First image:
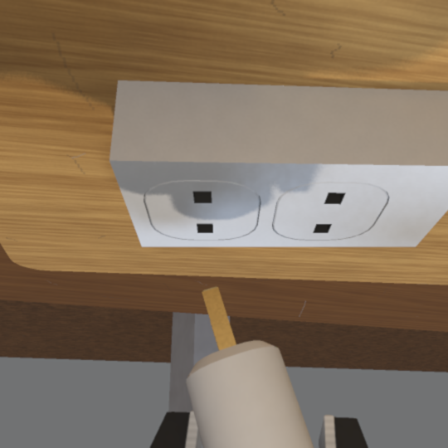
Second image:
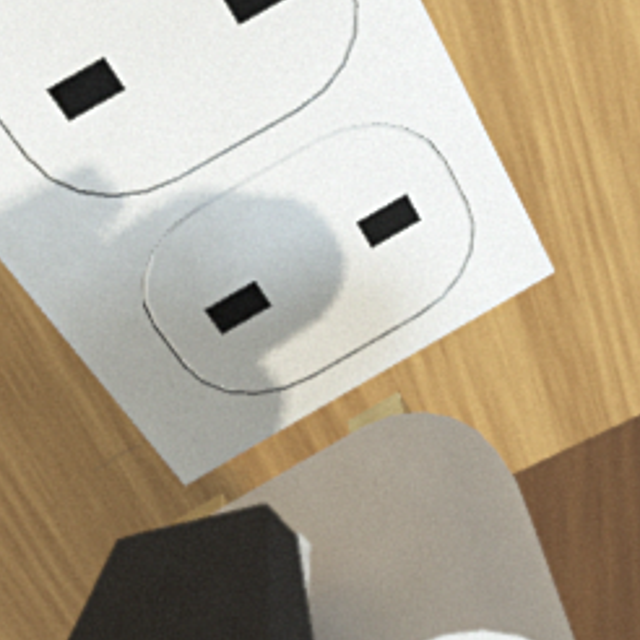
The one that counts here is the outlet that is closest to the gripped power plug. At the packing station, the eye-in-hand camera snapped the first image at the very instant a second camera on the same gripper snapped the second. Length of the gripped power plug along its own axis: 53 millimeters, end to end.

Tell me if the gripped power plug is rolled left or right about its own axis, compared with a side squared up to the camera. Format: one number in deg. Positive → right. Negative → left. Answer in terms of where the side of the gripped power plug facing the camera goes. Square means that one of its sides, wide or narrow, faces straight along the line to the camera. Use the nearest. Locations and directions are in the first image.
+1

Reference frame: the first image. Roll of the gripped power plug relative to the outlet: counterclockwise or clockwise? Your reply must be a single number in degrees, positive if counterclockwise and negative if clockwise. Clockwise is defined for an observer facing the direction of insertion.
+3

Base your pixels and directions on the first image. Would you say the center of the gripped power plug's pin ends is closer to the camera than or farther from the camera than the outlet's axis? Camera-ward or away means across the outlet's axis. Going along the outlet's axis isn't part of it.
closer

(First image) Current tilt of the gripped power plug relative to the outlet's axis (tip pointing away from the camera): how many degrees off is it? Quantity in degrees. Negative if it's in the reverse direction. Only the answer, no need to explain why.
+6

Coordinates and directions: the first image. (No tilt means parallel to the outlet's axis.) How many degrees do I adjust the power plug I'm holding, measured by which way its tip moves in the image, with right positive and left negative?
17°

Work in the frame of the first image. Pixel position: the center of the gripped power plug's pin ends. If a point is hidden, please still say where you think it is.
[214, 307]

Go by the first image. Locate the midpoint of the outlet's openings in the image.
[203, 213]

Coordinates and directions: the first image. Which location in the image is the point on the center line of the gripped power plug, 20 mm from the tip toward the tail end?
[236, 380]

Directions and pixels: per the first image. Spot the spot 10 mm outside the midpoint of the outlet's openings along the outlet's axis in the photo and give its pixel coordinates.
[203, 244]

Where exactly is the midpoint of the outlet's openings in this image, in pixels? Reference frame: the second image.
[313, 264]

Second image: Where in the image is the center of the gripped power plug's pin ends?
[293, 468]

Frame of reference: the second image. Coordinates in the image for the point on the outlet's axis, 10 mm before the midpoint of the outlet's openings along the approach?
[336, 312]

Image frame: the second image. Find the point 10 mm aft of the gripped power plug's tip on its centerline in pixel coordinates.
[299, 522]

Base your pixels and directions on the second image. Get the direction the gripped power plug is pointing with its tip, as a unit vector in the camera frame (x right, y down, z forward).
[-0.11, -0.29, 0.95]

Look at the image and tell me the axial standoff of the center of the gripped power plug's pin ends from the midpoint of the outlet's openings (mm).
32.3

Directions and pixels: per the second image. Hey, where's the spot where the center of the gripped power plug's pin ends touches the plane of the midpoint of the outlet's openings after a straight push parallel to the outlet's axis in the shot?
[226, 288]

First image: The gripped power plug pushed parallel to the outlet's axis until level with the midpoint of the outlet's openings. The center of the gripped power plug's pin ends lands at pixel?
[215, 197]

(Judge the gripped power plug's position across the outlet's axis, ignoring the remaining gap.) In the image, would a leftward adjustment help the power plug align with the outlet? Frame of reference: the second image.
No

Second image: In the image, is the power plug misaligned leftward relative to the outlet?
Yes
